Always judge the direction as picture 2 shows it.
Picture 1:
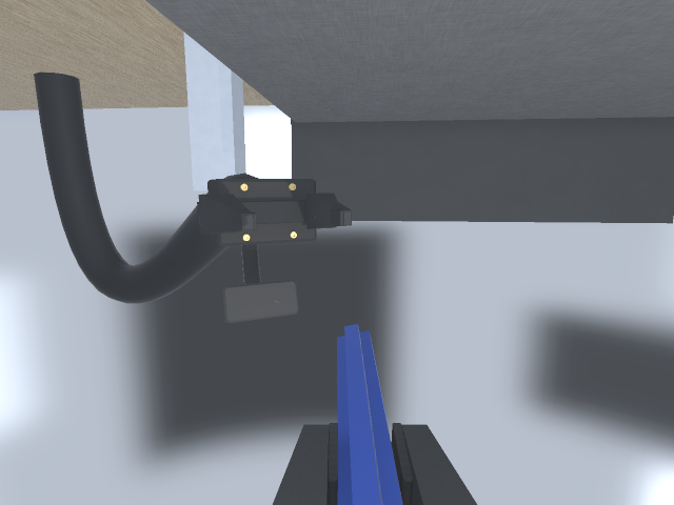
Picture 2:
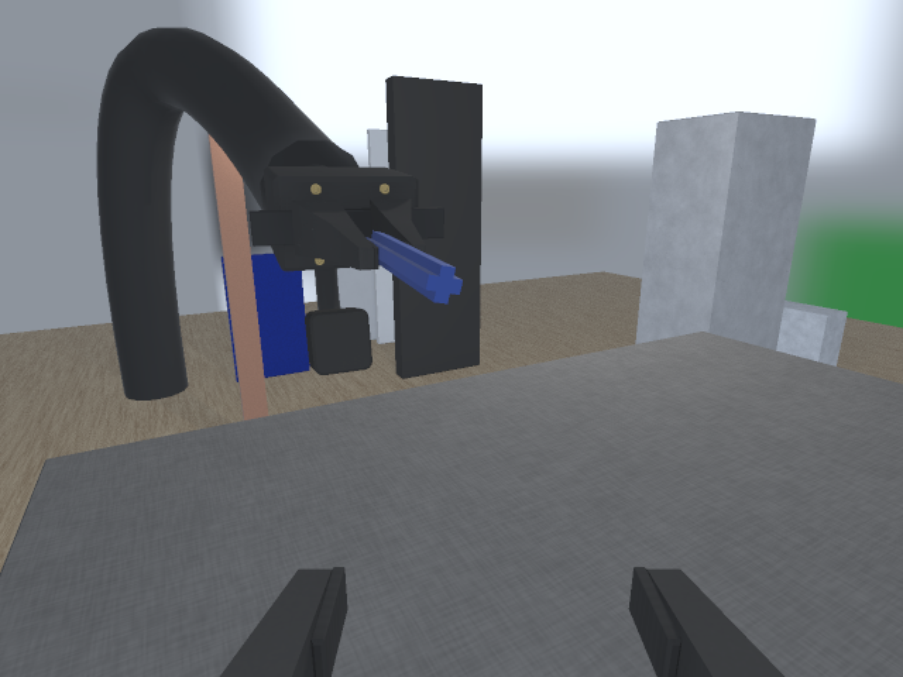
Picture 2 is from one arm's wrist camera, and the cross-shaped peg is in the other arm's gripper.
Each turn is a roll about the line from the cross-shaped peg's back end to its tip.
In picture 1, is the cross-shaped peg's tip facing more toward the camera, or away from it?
away
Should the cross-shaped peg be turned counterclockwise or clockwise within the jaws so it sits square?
counterclockwise
